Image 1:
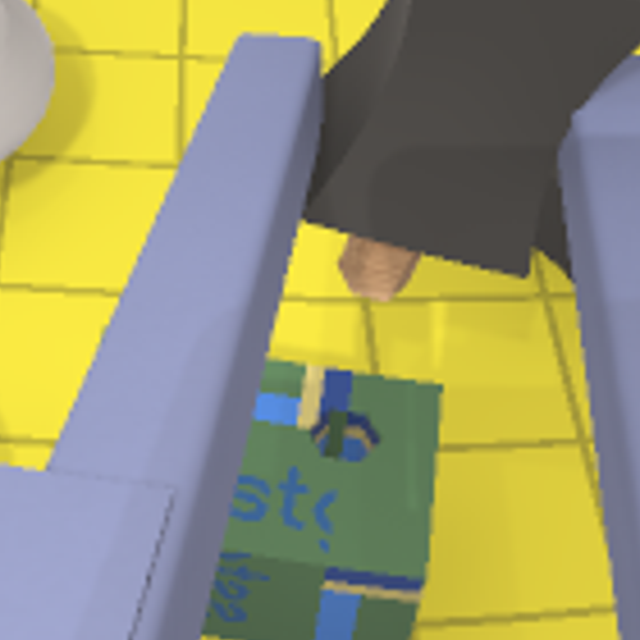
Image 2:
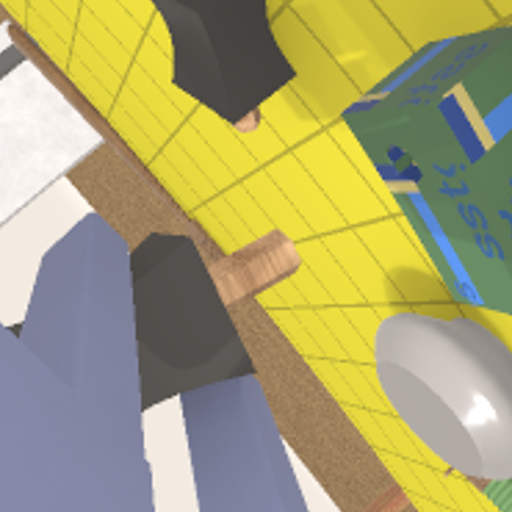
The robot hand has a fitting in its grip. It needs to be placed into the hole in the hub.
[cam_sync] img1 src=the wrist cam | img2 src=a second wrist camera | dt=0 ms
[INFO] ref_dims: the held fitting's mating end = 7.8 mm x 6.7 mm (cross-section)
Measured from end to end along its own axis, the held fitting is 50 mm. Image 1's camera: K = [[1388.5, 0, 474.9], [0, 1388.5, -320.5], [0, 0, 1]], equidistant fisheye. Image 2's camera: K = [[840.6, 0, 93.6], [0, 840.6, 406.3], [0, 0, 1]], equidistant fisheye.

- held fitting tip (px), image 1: (371, 275)
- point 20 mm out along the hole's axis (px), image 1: (362, 328)

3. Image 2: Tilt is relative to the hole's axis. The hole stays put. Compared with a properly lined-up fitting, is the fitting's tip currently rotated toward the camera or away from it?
The tip is rotated 4° away from the camera.
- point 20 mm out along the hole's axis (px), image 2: (316, 241)
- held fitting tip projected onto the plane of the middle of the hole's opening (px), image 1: (351, 400)

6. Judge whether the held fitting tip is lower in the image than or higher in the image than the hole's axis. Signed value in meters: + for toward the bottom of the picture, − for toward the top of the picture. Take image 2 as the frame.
-0.0019
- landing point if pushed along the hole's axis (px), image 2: (386, 164)
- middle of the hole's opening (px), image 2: (403, 165)
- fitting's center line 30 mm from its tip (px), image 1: (468, 75)
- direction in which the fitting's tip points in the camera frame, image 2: [0.86, -0.50, 0.06]
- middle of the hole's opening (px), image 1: (345, 433)
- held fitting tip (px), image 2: (287, 249)
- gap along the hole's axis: 0.0230 m

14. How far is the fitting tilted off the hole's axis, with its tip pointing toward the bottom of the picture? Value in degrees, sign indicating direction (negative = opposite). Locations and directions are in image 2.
11

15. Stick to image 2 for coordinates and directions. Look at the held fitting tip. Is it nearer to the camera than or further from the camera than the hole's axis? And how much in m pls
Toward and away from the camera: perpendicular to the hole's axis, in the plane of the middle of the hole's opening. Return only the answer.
further, 0.0046 m
